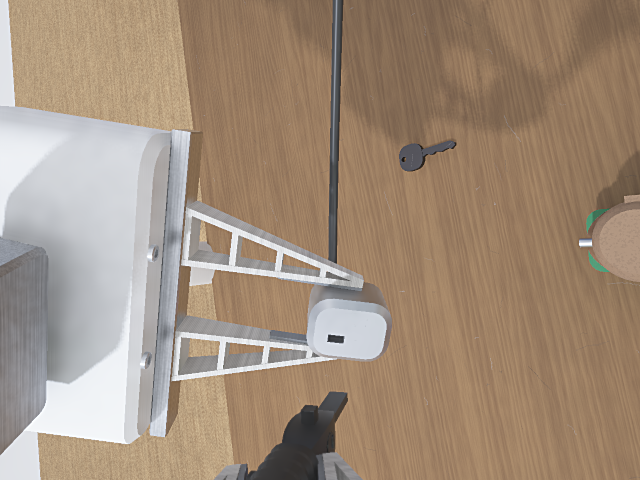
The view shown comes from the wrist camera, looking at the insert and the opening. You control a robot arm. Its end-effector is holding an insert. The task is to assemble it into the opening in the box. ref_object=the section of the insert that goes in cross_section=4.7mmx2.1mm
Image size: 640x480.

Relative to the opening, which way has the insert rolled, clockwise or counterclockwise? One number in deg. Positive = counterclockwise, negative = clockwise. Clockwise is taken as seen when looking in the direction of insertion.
+12.4

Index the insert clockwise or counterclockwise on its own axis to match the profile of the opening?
Clockwise

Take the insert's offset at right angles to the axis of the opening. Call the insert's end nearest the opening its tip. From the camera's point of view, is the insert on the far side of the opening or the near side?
The far side

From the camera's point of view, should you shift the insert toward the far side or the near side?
The near side

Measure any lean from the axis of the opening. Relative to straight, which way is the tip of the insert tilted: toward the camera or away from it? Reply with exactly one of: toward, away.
away

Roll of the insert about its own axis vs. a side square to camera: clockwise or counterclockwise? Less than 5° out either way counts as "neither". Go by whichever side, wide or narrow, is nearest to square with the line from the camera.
Counterclockwise

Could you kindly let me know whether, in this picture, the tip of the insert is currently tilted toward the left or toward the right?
The tip is tilted toward the right.

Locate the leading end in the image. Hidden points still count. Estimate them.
[339, 395]

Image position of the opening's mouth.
[335, 339]

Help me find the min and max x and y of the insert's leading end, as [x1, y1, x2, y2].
[330, 391, 348, 400]

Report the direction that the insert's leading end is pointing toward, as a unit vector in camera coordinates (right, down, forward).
[0.29, -0.02, 0.96]

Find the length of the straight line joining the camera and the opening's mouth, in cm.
13.2 cm

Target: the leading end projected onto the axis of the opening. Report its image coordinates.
[339, 381]

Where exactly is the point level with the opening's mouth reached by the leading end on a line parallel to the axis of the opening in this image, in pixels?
[335, 351]

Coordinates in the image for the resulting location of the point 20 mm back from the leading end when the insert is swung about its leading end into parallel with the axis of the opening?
[343, 455]
